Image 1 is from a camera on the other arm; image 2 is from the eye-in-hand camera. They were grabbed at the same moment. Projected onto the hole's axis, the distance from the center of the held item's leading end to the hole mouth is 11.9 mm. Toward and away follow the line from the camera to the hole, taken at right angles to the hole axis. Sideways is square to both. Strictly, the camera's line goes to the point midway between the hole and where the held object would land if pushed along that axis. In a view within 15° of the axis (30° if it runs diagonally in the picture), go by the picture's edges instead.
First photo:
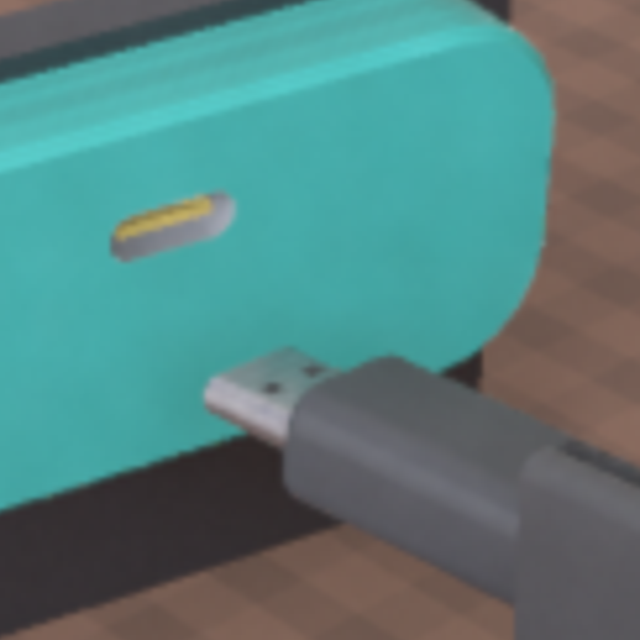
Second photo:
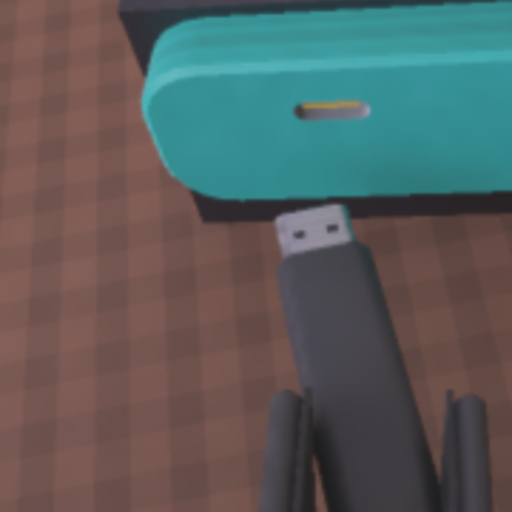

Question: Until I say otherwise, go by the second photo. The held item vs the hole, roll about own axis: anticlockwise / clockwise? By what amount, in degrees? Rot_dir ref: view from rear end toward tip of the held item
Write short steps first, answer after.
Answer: Across its tip, its midline runs from (274, 221) to (346, 207)
Matched to the hole, that would run from (274, 224) to (345, 205)
So it's rolled about 7° clockwise
So: clockwise, 7°
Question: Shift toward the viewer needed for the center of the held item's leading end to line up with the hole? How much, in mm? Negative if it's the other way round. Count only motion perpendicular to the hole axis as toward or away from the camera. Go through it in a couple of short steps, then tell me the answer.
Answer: The second photo: tip at (310, 214), hole at (331, 110)
The first photo: tip at (246, 377), hole at (172, 226)
Let g be the gap along the axis, d the offset away from the second photo's camera, and s the offset to the right in the second photo
s ≈ -1.3 mm
In the second photo it looks 11.7 mm out along the axis: 0.77 g + 0.64 d = 11.7
In the first photo it looks 4.1 mm across the axis (down is positive): 0.81 d - 0.58 s = 4.1
Solving: g = 11.8 mm, d = 4.1 mm
So: 4.1
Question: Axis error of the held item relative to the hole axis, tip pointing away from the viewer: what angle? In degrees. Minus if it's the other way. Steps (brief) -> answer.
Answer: If it were straight, the held item would be seen about 56° from end-on
It's seen about 53° from end-on
Its rear end leans 56 - 53 = 3° toward the viewer, so its tip points away from the viewer
So: 3
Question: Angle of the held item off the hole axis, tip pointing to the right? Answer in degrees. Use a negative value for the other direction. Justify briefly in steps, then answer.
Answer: Tip at (310, 214)
30 mm back along its center line: (374, 464)
If it were straight, that would be at (286, 479)
The difference has a component of 86.8 px to the right
At about 10.64 px/mm, that's 86.8 / 10.64 = 8.2 mm
Its rear end leans asin(8.2 / 30) = 16° that way, so its tip points to the left
So: -16
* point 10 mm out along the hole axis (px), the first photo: (261, 300)
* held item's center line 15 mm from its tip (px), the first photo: (449, 475)
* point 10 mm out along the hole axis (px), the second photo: (325, 180)
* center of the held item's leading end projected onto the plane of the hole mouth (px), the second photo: (318, 131)
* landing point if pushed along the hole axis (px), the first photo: (141, 287)
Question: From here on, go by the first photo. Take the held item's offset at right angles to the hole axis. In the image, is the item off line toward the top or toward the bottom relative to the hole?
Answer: Toward the bottom
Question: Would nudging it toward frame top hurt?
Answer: No
